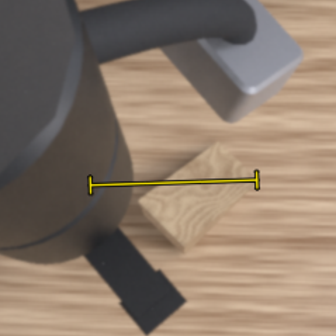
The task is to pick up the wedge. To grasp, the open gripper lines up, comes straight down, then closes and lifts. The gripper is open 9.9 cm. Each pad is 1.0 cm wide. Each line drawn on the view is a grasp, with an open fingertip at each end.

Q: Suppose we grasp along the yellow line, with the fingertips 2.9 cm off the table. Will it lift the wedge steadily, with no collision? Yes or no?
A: No
